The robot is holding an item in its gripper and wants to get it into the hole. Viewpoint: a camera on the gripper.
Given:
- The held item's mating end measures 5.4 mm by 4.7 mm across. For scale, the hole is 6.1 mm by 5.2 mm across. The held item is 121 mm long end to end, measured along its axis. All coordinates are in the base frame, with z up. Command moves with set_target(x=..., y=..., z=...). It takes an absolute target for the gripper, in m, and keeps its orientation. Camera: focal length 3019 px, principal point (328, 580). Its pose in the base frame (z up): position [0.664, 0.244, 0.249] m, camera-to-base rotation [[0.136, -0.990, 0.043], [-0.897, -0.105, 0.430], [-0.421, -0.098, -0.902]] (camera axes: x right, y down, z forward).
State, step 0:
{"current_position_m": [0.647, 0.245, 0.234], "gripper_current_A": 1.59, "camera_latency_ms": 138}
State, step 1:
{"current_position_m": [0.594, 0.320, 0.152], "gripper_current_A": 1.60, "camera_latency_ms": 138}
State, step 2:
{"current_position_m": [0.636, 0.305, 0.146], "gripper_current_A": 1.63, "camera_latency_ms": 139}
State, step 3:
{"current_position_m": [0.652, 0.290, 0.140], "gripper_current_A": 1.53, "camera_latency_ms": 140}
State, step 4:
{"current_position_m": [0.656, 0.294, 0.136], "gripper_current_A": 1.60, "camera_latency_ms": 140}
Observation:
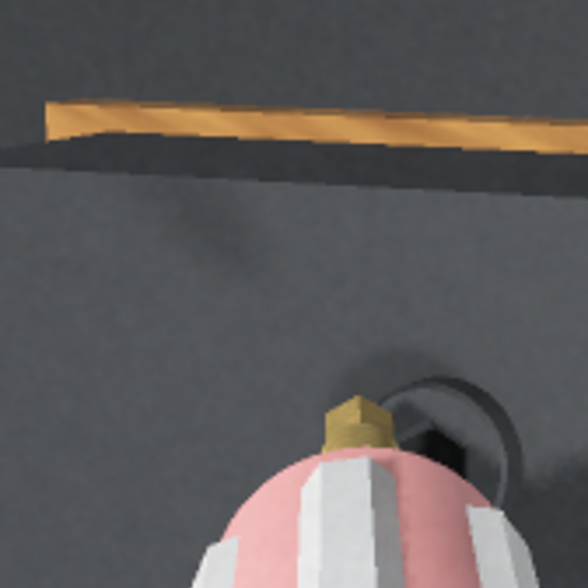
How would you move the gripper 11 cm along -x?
set_target(x=0.546, y=0.294, z=0.136)

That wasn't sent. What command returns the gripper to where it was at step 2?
set_target(x=0.636, y=0.305, z=0.146)

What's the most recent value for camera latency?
140 ms
